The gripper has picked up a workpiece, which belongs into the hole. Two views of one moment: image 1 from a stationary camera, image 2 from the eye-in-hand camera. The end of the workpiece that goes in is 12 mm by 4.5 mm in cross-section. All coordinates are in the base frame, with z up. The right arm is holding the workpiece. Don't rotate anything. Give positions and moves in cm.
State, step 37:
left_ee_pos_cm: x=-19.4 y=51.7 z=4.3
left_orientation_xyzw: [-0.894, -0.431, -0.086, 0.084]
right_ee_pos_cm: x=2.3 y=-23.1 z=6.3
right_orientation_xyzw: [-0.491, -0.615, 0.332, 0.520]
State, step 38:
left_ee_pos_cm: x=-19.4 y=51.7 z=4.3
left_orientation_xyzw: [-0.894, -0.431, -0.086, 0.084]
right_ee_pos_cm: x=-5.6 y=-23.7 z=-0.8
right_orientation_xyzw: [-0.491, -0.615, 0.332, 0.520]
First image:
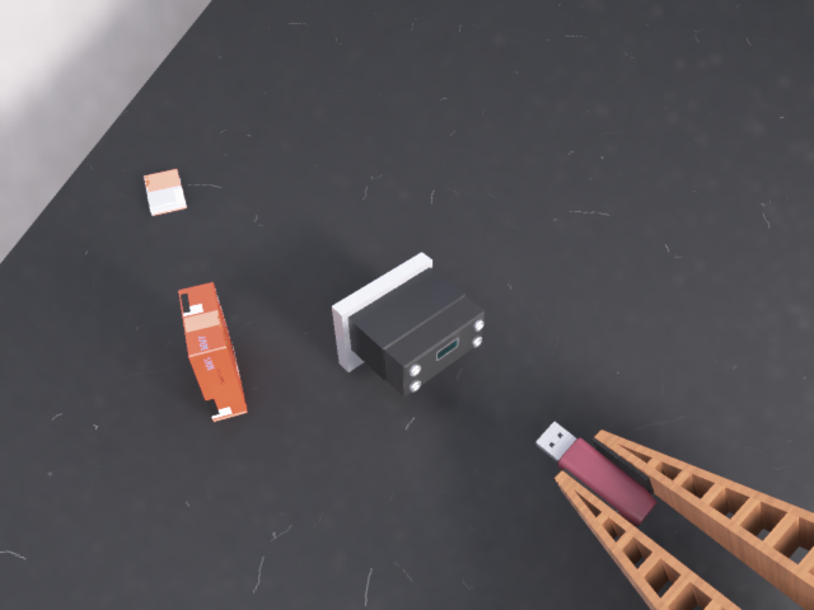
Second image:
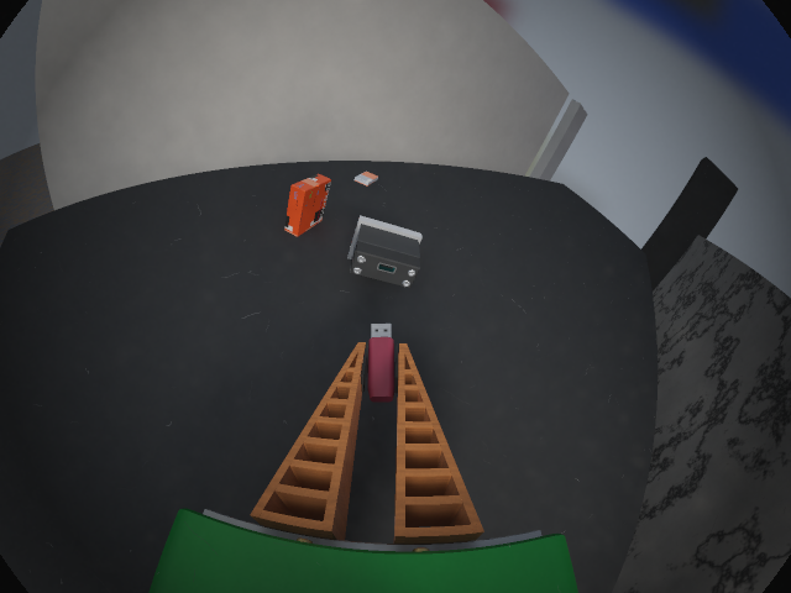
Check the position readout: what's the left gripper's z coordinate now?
4.3 cm

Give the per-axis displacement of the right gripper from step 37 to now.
x=-7.9 y=-0.6 z=-7.1

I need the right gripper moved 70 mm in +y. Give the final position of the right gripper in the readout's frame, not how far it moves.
x=-5.6 y=-16.7 z=-0.8
